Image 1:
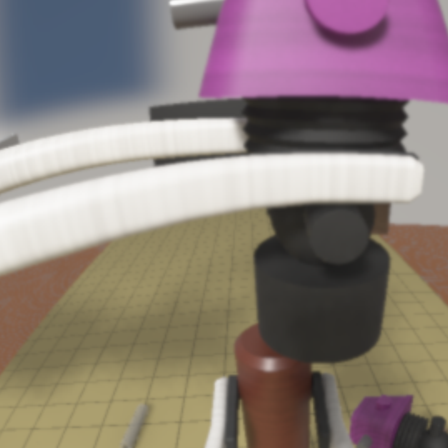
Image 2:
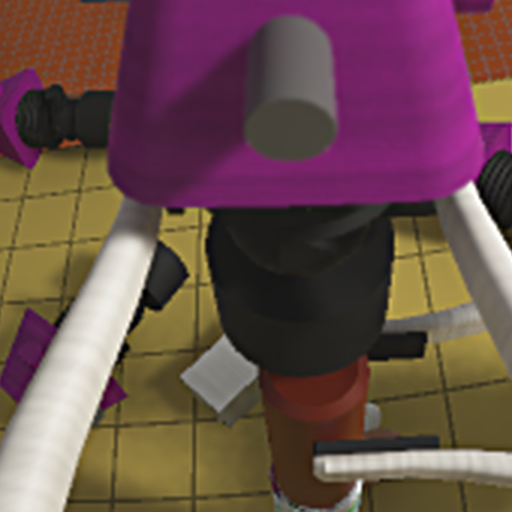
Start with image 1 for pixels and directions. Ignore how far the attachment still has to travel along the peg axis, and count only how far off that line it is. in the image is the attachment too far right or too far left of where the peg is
too far right
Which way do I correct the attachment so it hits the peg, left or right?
left
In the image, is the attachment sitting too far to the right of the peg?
Yes
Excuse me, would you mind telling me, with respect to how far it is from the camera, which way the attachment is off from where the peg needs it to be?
Too far from the camera
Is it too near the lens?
No
